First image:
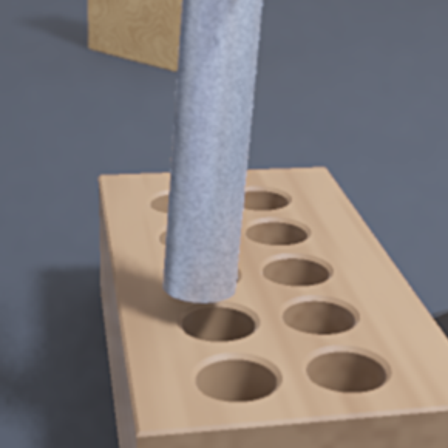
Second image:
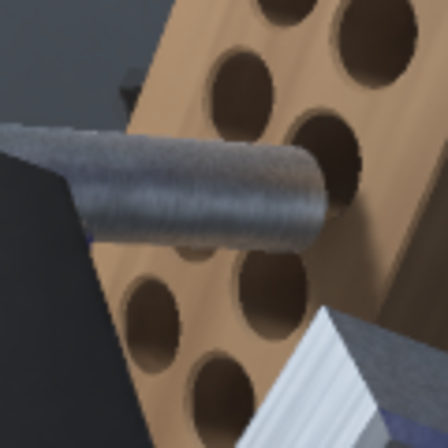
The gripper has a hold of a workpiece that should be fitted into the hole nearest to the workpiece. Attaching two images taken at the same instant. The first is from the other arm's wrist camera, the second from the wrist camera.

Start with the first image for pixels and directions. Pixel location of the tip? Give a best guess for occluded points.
(199, 287)

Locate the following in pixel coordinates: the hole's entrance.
(218, 320)

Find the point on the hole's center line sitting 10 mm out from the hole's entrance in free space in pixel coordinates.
(219, 267)

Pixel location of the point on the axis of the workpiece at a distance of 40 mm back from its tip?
(217, 54)

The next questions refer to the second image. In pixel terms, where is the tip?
(293, 198)

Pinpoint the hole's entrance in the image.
(318, 164)

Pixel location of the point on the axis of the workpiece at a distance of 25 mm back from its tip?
(108, 187)

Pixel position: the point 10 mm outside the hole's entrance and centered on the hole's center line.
(254, 156)

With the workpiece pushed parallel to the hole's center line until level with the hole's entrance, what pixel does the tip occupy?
(322, 202)

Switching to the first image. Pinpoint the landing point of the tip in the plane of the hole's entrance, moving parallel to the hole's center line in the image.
(198, 311)

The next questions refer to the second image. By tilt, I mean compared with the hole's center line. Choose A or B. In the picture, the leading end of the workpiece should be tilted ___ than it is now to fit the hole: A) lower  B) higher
A

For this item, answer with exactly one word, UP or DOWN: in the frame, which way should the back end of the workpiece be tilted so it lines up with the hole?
UP

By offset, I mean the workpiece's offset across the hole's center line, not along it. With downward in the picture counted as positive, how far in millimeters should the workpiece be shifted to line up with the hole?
-4.4 mm

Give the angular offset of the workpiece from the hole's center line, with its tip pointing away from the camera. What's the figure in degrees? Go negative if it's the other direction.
-6

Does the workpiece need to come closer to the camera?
No.

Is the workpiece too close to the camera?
Yes.

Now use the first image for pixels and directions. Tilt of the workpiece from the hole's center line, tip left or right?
left

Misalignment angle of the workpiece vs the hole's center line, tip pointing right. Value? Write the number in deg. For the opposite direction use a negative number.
-3
